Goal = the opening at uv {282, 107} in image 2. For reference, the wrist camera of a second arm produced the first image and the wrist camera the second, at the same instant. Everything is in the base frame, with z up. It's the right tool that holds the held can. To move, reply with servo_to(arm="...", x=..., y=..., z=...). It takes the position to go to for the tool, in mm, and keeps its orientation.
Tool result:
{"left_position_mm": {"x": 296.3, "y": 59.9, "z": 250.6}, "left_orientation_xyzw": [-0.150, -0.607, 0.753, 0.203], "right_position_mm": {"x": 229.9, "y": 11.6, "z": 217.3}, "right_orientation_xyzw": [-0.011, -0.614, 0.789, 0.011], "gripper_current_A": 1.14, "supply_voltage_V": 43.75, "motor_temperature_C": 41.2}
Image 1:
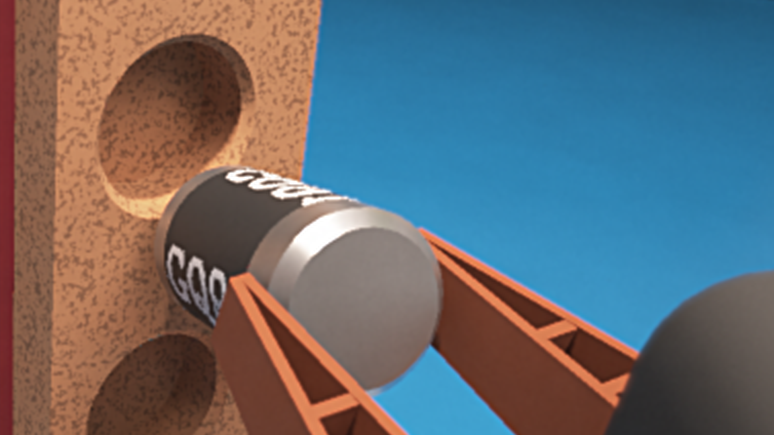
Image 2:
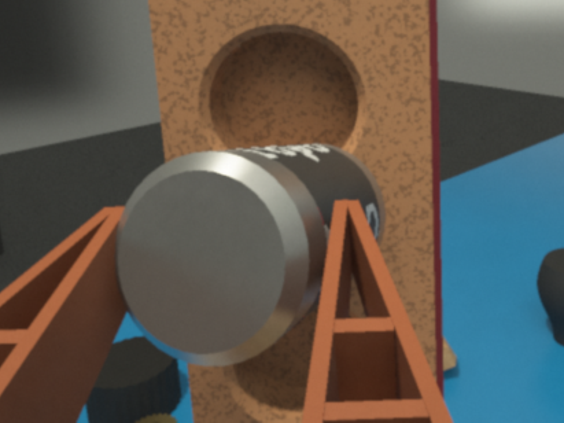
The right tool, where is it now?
{"x": 229.9, "y": 11.6, "z": 217.3}
